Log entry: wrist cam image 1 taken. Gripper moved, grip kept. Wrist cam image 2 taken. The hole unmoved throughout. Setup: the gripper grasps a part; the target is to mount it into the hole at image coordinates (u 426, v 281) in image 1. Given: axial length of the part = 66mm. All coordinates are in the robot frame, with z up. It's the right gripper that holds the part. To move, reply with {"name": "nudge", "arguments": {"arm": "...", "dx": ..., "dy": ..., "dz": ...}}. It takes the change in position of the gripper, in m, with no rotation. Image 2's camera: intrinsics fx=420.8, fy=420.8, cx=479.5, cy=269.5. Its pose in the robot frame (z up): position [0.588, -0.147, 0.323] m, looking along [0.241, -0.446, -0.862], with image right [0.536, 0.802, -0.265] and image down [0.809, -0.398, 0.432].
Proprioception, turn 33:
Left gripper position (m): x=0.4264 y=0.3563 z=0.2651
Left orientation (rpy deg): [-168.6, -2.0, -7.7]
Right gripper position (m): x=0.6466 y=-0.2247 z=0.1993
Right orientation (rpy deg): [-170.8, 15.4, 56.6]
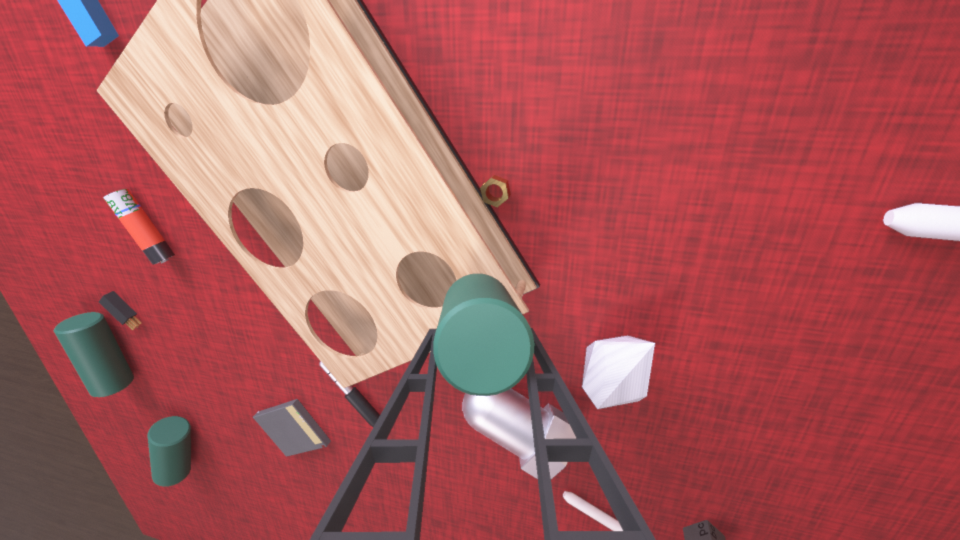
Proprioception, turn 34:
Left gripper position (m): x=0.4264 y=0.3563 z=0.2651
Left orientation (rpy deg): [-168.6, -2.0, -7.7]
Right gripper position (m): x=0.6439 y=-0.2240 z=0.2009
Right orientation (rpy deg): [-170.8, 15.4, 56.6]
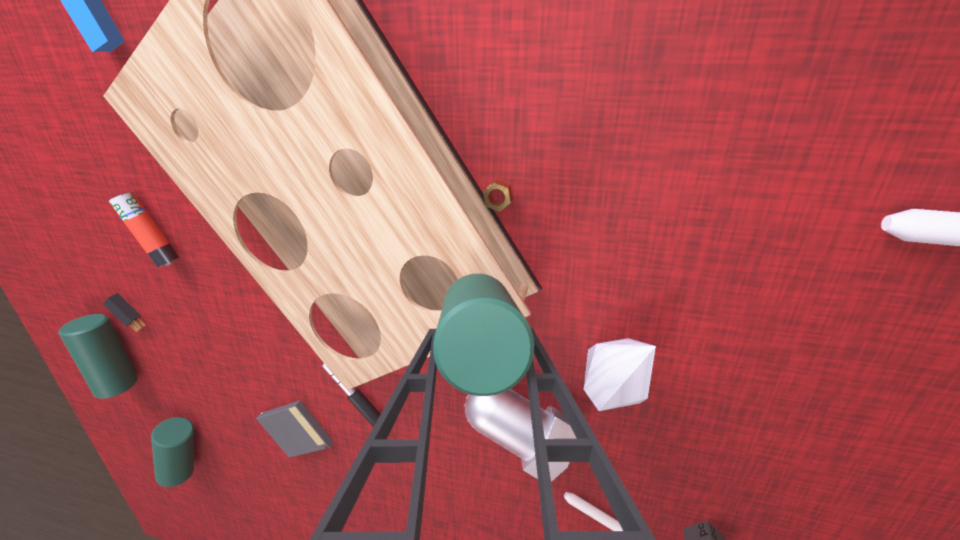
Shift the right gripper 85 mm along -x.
{"name": "nudge", "arguments": {"arm": "right", "dx": -0.0850, "dy": 0.0000, "dz": 0.0000}}
